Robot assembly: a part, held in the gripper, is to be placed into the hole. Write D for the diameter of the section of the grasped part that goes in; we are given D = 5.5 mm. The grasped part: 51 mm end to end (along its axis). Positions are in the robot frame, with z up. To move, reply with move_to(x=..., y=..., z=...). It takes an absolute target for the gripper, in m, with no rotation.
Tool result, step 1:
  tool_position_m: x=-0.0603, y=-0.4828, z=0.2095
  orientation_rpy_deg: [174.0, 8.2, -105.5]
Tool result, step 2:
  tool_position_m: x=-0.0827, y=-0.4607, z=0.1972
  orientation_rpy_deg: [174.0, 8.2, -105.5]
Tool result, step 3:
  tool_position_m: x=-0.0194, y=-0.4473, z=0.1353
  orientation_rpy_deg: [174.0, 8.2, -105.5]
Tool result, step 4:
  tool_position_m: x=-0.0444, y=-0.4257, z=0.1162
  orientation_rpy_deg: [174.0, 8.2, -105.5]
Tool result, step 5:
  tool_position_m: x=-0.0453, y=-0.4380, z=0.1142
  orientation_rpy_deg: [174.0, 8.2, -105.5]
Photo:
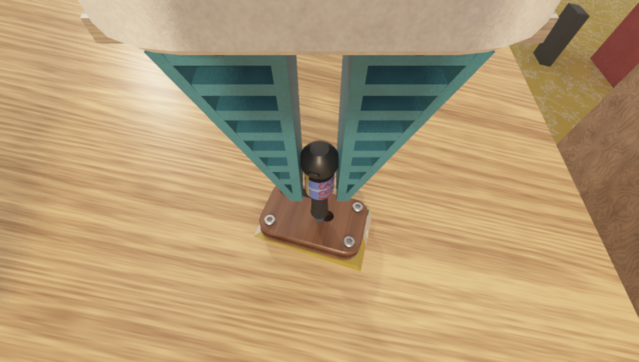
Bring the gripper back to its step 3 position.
move_to(x=-0.0194, y=-0.4473, z=0.1353)
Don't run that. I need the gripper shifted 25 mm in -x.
move_to(x=-0.0703, y=-0.4380, z=0.1142)
